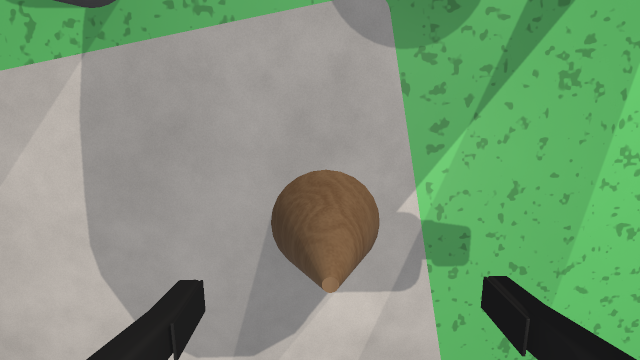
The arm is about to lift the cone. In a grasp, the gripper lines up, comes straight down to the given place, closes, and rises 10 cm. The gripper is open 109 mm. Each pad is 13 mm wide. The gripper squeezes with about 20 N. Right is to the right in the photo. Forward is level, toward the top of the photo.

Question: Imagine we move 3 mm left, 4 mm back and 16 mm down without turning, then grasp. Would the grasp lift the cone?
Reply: Yes.

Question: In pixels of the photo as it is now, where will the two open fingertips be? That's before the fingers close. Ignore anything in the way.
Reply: [209, 284] and [457, 281]

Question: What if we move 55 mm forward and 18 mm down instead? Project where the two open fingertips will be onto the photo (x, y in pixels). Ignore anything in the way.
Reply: [209, 149] and [473, 147]

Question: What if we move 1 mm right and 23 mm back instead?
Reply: [211, 346] and [479, 342]
